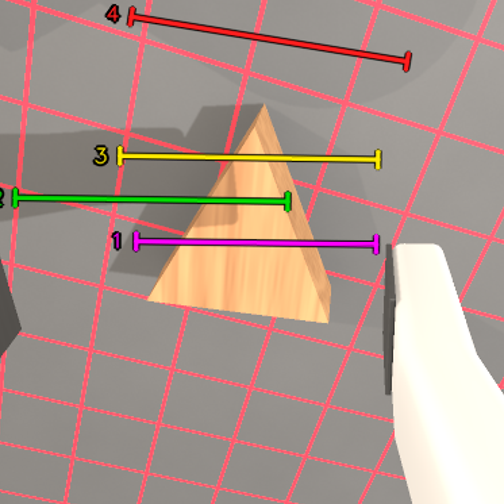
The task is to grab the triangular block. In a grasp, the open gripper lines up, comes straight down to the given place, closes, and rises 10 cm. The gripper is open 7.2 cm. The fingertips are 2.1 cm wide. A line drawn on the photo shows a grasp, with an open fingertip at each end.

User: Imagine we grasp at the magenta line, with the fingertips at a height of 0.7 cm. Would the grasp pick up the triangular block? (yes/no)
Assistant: yes
